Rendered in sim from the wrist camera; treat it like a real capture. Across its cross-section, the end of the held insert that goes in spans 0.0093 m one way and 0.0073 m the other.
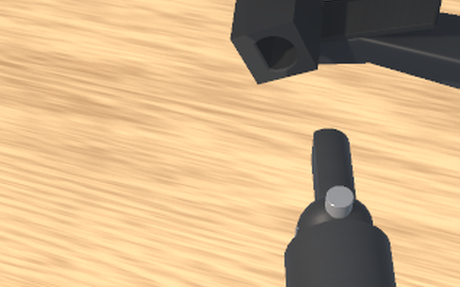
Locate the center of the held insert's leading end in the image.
x=325, y=144
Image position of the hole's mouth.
x=274, y=54
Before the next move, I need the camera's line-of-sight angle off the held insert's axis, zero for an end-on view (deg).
48
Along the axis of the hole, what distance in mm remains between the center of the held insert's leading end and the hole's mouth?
24.9 mm
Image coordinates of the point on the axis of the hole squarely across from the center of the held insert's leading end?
x=263, y=149
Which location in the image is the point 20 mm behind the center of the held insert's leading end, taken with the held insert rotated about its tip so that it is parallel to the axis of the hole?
x=318, y=230
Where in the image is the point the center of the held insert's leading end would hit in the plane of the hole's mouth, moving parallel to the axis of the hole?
x=333, y=47
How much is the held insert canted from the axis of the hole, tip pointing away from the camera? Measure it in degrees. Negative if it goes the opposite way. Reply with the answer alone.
5
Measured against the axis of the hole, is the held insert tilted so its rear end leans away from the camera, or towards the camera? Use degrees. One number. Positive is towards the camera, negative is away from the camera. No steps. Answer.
5
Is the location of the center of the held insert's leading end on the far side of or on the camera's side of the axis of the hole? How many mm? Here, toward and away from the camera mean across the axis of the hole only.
3.4 mm to the camera's side
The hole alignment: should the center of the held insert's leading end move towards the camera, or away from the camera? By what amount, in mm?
3.4 mm away
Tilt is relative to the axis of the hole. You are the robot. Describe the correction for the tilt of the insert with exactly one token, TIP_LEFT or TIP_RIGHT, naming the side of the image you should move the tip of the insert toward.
TIP_RIGHT
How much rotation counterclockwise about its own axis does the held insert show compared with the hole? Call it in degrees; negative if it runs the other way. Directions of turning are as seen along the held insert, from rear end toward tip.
-25
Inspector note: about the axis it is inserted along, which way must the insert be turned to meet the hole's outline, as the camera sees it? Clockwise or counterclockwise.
counterclockwise
